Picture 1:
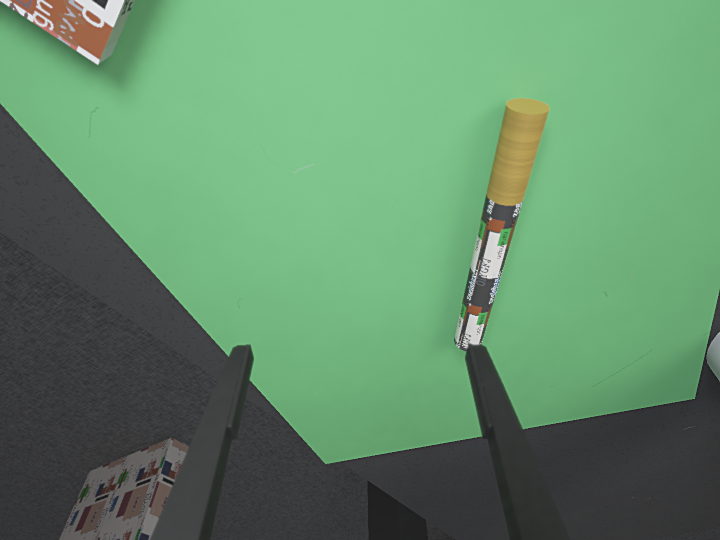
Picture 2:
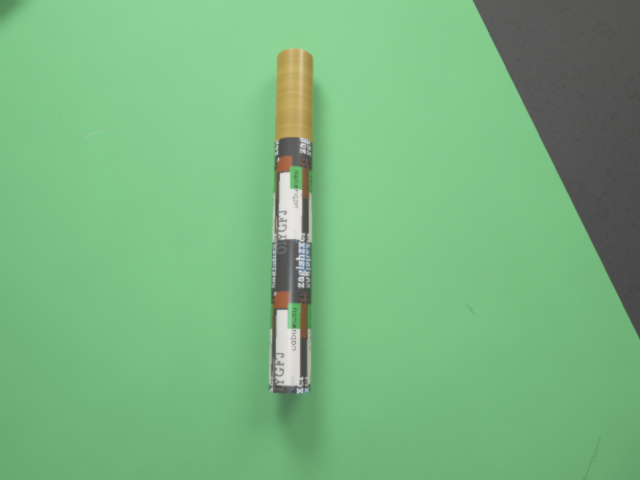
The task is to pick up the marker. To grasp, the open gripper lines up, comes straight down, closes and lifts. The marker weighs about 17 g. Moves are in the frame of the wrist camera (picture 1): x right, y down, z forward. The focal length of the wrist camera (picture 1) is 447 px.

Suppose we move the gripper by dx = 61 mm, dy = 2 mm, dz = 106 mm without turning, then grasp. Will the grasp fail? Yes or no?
Yes
